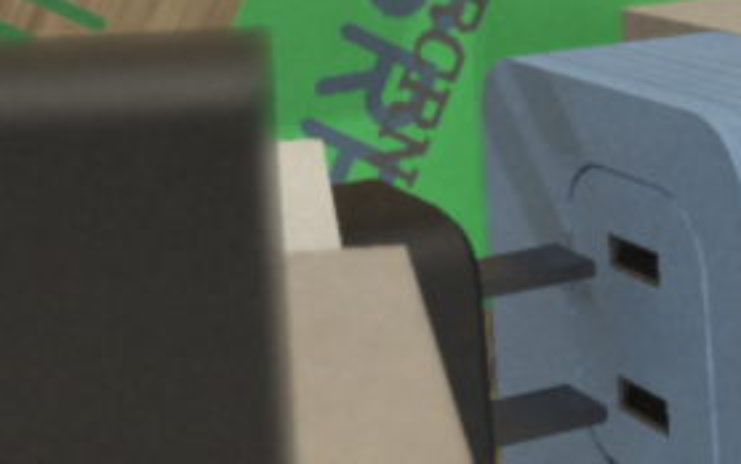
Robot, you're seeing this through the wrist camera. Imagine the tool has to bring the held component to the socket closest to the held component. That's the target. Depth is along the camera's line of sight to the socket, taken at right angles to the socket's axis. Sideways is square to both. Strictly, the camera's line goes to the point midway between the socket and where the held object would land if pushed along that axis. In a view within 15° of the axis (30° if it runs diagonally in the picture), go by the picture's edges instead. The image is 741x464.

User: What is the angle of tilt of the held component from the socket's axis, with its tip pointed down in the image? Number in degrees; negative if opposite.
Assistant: -1.1
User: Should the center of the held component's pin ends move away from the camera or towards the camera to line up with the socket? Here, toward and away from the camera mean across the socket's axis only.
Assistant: Towards
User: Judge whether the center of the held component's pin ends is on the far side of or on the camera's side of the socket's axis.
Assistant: Far side
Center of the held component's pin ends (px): x=584, y=330
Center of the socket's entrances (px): x=637, y=332
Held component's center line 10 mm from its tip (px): x=486, y=351
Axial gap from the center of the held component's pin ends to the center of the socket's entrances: 3.5 mm
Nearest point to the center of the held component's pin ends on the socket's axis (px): x=603, y=339
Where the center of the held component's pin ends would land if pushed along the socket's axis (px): x=618, y=324
